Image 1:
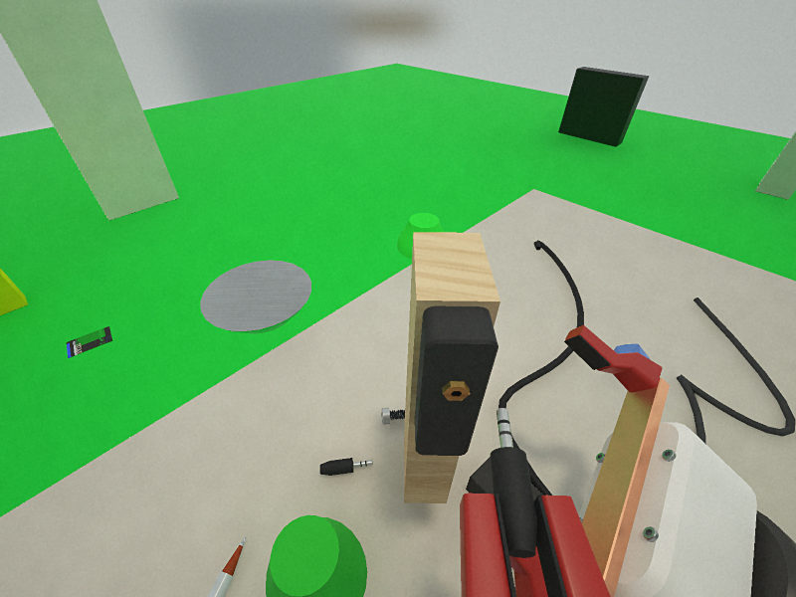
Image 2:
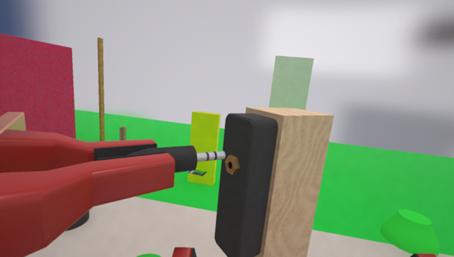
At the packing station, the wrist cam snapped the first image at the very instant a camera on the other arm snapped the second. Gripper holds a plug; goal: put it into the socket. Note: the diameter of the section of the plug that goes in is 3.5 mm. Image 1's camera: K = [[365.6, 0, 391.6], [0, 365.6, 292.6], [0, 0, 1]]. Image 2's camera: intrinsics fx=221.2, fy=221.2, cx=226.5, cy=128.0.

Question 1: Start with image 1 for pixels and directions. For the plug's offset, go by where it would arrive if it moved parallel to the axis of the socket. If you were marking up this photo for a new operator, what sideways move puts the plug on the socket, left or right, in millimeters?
Left, 13.6 mm

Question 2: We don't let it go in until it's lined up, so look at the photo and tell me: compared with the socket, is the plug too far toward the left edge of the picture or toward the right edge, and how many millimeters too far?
Toward the right edge, 13.6 mm

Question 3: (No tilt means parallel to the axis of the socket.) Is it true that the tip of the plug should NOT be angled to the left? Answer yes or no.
no

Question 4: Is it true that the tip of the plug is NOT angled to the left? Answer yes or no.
yes

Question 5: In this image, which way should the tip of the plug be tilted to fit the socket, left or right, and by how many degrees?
Left, 5 degrees

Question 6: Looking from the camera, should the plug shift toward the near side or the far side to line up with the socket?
Far side

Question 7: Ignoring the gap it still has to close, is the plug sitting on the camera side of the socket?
Yes
